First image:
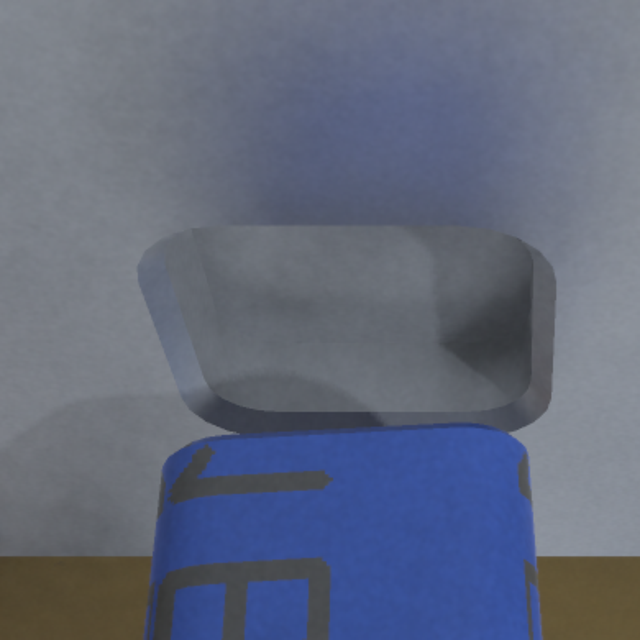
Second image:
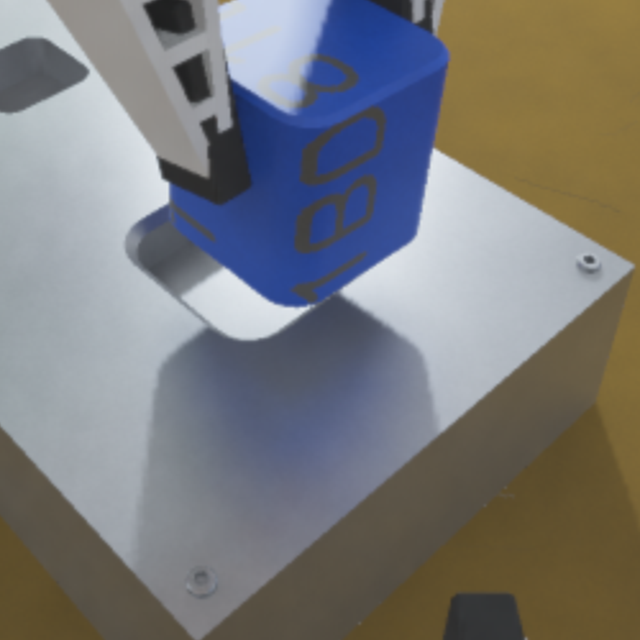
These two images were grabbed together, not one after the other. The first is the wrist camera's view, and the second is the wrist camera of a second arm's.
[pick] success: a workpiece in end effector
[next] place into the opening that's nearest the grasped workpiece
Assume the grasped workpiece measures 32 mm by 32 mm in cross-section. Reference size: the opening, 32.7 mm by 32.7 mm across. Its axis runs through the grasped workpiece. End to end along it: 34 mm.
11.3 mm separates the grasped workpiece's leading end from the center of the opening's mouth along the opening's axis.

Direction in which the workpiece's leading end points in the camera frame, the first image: [-0.06, -0.78, 0.62]
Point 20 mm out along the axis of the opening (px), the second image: (250, 152)
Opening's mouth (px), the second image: (252, 242)
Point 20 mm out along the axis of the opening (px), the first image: (340, 547)
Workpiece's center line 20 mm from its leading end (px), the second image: (301, 122)
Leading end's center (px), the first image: (357, 503)
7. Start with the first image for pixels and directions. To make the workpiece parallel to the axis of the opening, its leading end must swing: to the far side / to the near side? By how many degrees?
1 degree to the far side
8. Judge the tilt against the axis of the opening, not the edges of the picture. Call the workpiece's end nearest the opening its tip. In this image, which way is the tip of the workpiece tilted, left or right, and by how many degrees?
Left, 3 degrees
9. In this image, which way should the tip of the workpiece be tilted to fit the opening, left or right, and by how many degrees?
Right, 3 degrees
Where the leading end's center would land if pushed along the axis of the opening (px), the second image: (292, 273)
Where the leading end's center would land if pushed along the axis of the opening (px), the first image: (365, 398)
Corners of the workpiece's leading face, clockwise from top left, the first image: (163, 437), (517, 419), (516, 557), (222, 574)
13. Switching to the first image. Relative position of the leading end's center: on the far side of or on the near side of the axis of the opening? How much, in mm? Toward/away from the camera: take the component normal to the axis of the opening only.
10.0 mm to the far side
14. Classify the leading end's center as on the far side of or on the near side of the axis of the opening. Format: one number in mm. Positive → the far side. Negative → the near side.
10.0
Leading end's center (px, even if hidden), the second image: (293, 223)
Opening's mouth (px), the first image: (357, 344)
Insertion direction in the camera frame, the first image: [0.00, -0.77, 0.64]
